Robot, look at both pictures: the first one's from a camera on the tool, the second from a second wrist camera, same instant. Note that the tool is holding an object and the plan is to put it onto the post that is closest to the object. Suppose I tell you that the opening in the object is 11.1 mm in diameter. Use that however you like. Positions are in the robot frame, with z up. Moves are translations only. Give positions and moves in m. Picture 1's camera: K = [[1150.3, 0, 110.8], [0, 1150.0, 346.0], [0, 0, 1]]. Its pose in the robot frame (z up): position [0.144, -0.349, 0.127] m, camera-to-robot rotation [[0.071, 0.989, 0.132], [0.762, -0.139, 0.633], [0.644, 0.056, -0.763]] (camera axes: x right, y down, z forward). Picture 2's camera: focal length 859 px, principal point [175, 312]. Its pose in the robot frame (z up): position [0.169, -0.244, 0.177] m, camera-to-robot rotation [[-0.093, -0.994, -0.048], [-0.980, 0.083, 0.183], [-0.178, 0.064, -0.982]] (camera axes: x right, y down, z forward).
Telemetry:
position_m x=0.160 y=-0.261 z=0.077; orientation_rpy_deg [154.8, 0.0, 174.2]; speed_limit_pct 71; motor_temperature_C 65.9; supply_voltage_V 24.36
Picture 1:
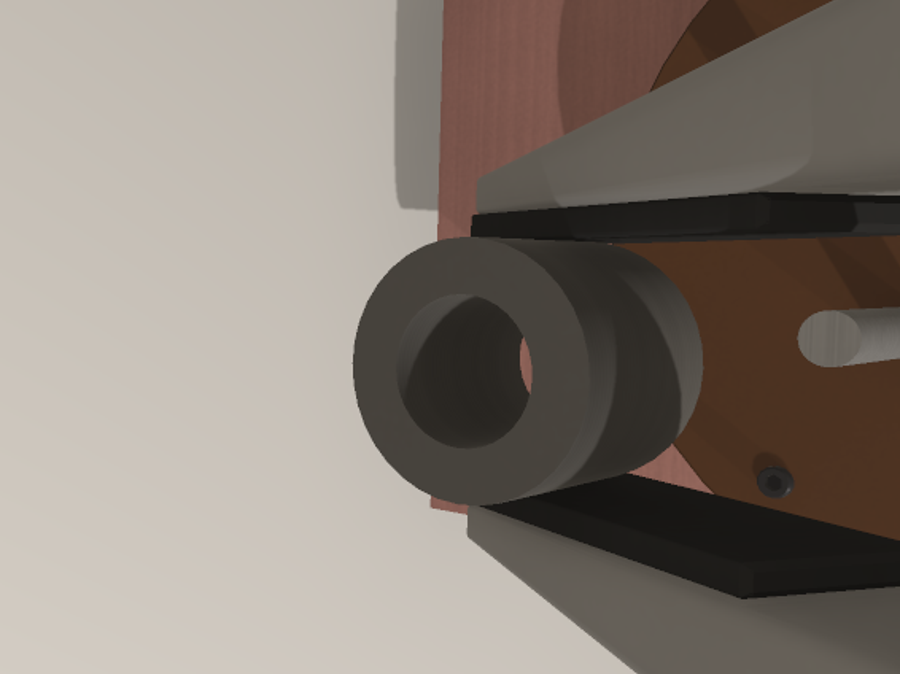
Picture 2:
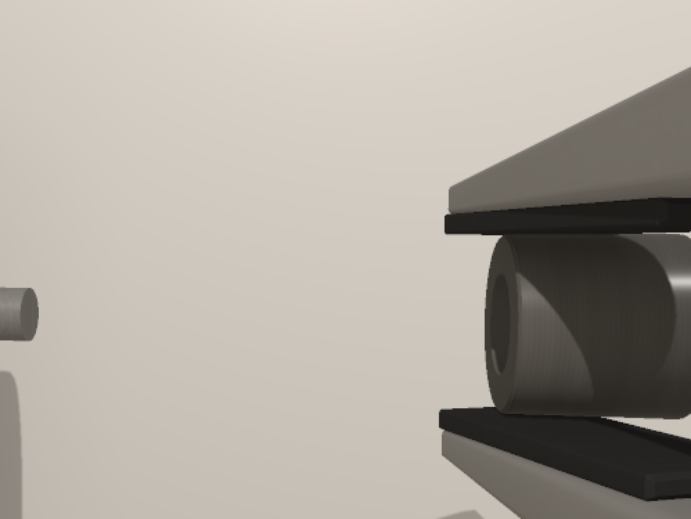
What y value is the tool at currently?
-0.261
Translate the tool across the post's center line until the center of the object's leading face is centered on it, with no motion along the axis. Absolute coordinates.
x=0.160 y=-0.261 z=0.078
